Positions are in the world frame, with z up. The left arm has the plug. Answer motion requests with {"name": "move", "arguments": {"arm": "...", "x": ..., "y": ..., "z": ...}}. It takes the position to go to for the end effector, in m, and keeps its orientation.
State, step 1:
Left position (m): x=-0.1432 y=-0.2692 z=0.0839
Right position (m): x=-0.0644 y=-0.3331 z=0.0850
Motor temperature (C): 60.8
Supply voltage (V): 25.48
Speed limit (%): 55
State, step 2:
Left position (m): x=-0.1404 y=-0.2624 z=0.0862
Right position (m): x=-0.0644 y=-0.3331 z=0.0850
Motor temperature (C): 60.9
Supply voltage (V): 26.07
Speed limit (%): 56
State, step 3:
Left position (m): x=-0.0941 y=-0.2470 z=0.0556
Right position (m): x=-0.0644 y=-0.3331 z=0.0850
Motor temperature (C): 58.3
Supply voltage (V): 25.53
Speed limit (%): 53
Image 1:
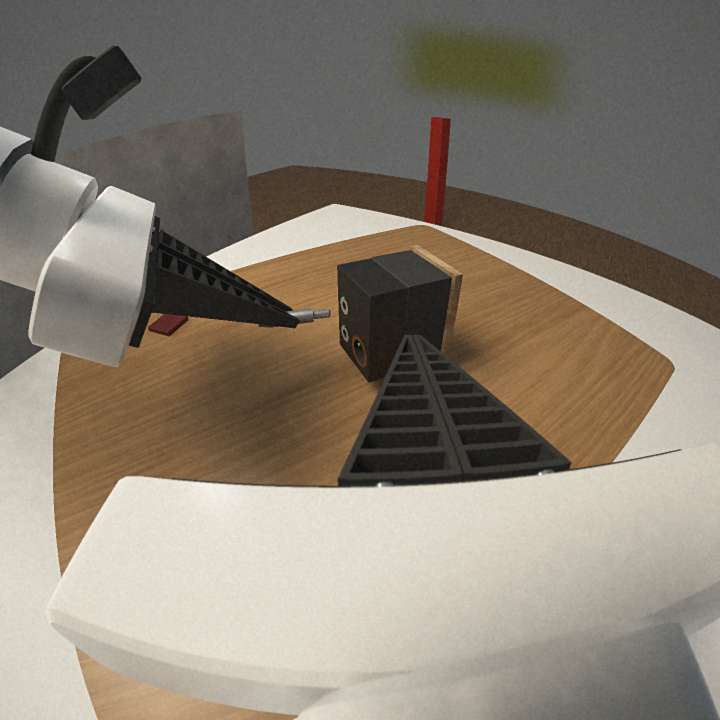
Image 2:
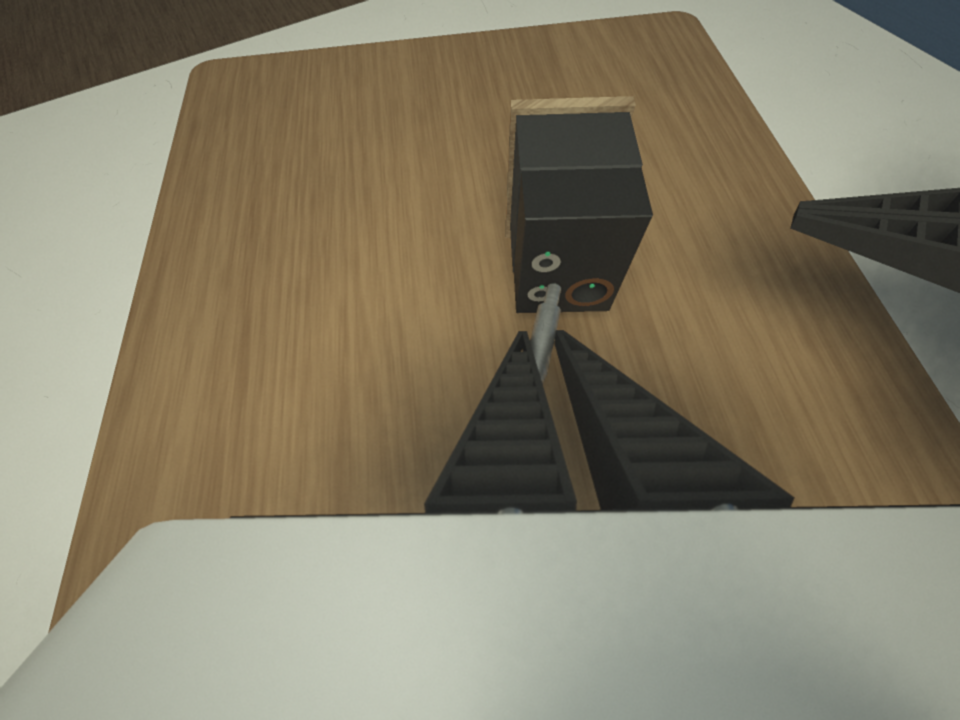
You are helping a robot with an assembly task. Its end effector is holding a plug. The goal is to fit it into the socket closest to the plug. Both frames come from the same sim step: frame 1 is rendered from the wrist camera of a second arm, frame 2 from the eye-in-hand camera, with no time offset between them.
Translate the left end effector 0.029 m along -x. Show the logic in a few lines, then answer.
Now at x=-0.0941 y=-0.2470 z=0.0556
Move by x=-0.0290 y=0.0000 z=0.0000
x: -0.0941 - 0.0290 = -0.1231
y: -0.2470 + 0.0000 = -0.2470
z: 0.0556 + 0.0000 = 0.0556
Answer: {"name": "move", "arguments": {"arm": "left", "x": -0.1231, "y": -0.2470, "z": 0.0556}}
